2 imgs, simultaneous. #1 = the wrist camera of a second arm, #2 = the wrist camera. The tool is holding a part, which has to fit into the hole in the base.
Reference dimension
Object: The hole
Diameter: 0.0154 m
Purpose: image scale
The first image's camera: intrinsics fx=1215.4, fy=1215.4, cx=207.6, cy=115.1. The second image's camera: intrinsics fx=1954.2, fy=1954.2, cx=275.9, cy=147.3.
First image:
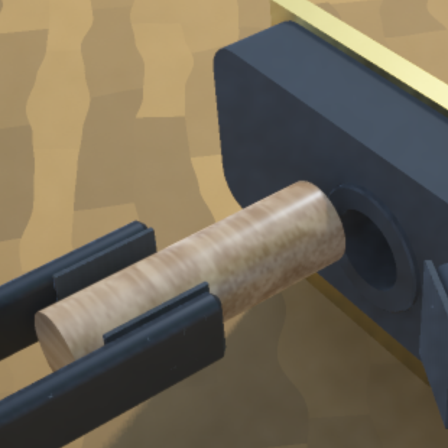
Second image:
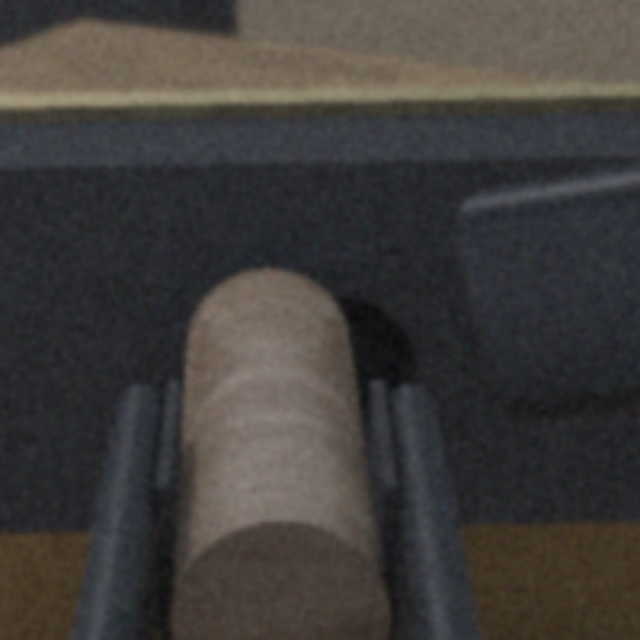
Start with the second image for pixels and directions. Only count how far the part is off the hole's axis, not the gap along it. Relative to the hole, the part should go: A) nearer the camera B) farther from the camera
B

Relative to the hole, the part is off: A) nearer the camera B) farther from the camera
A

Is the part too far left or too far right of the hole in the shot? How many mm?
Left, 7 mm
